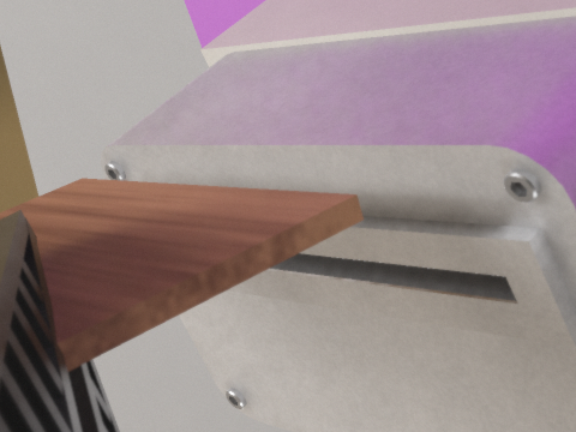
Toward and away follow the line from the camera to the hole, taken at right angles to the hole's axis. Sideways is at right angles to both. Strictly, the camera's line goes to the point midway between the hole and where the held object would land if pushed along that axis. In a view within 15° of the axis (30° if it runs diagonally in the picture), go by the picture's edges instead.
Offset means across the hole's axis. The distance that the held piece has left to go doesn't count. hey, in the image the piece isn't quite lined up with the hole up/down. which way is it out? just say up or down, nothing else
up
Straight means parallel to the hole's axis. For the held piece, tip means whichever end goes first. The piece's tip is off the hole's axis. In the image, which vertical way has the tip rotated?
Down
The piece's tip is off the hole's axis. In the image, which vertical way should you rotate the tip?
Up
